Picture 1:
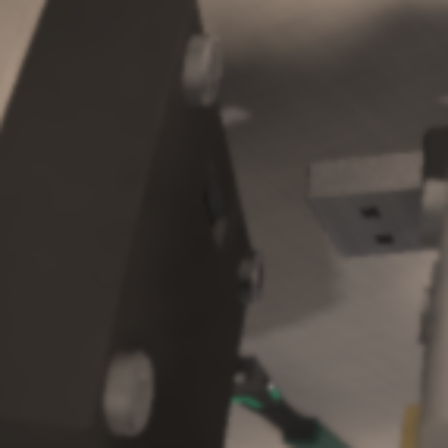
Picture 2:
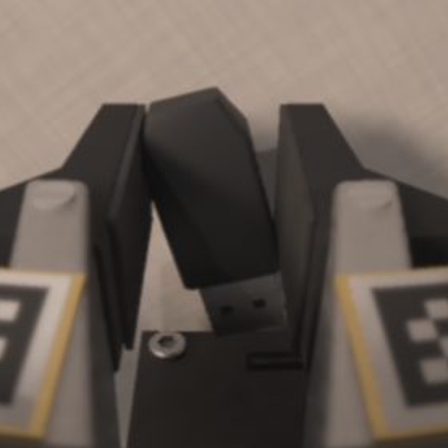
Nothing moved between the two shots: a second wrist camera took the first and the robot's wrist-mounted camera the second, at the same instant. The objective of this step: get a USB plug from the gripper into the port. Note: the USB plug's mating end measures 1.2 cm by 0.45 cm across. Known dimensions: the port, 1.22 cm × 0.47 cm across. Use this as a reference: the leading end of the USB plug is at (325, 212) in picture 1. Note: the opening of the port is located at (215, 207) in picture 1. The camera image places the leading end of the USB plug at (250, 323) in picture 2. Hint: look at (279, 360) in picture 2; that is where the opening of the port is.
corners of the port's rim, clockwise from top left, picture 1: (211, 158), (226, 218), (219, 254), (203, 196)
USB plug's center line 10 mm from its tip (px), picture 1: (420, 203)
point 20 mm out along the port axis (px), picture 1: (396, 224)
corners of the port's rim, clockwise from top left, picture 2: (245, 352), (310, 350), (314, 369), (246, 371)
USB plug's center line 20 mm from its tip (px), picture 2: (220, 225)
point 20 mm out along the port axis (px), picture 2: (287, 280)
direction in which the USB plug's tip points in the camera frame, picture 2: [0.25, 0.92, 0.31]
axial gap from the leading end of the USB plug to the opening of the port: 13.0 mm
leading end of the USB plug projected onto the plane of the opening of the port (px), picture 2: (247, 372)
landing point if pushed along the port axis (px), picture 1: (202, 200)
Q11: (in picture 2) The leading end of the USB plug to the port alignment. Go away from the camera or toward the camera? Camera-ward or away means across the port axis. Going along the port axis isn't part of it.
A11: away
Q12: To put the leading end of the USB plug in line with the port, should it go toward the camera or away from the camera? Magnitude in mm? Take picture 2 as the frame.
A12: away, 3.4 mm
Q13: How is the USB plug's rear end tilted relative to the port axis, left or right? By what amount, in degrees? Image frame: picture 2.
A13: left, 15°
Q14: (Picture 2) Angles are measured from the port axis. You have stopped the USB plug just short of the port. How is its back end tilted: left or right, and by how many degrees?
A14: Left, 15°
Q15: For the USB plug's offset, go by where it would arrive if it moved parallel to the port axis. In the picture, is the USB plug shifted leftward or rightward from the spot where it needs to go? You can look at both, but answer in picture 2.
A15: It's shifted leftward.
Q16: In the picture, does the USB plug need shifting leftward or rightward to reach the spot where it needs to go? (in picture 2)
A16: It needs shifting rightward.
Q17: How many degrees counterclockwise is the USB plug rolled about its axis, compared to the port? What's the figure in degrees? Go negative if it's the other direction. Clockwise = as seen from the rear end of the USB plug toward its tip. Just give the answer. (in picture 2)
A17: 0
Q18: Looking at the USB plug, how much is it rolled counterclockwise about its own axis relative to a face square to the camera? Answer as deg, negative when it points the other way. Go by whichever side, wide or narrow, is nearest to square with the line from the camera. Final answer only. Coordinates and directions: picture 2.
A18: -9
